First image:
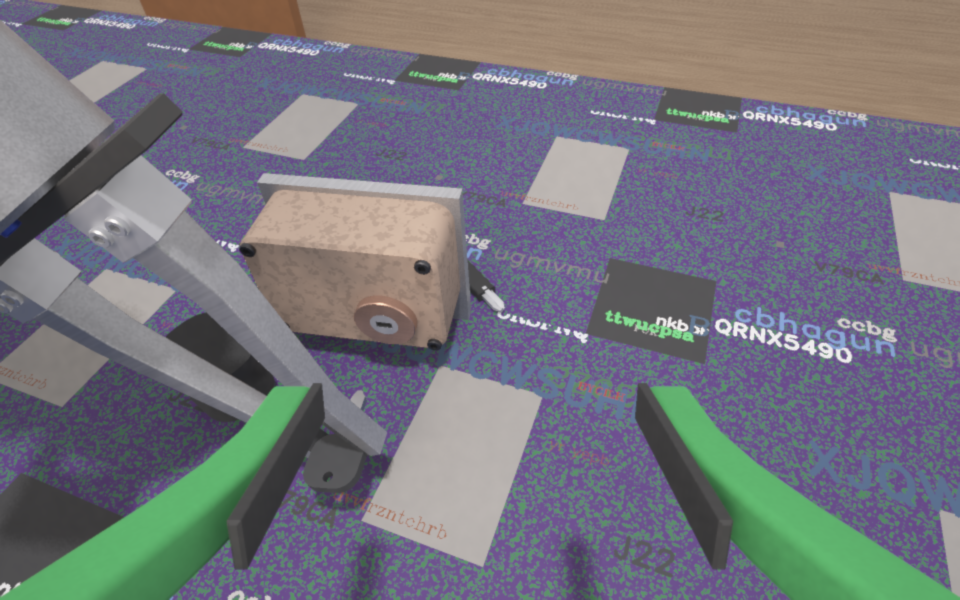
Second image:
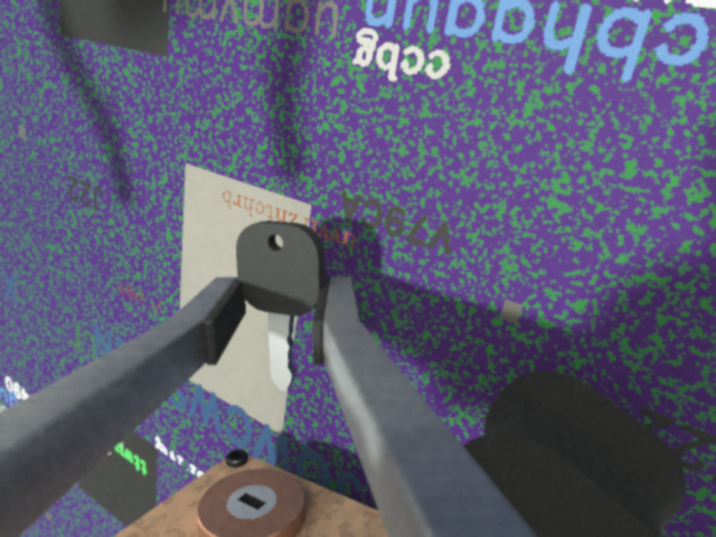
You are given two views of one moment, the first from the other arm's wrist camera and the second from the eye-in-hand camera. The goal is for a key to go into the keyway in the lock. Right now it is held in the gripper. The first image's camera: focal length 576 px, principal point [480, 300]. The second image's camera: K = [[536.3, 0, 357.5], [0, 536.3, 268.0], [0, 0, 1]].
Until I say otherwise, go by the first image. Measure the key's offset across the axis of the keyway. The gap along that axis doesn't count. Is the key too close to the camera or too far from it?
Too far
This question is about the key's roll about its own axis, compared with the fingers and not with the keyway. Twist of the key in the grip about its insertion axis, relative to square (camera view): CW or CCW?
CW
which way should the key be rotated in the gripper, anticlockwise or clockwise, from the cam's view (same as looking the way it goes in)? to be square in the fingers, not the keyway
anticlockwise
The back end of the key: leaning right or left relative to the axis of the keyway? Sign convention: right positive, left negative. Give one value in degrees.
0
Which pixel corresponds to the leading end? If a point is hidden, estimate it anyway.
[361, 392]
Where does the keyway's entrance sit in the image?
[384, 324]
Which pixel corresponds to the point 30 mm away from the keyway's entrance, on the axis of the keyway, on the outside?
[362, 382]
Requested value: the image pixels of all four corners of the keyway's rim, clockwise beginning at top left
[375, 321], [391, 323], [392, 328], [376, 326]
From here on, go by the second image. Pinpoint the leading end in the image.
[285, 388]
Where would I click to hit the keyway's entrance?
[251, 501]
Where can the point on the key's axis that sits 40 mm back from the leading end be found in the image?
[278, 232]
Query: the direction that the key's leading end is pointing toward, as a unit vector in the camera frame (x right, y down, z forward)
[0.00, 0.96, 0.26]
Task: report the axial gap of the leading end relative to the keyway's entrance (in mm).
28.0 mm
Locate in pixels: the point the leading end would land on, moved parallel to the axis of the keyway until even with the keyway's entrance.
[289, 482]
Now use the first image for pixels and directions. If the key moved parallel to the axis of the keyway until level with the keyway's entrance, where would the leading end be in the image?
[380, 339]
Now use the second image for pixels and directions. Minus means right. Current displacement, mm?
-9.7 mm
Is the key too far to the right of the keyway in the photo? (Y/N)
Y
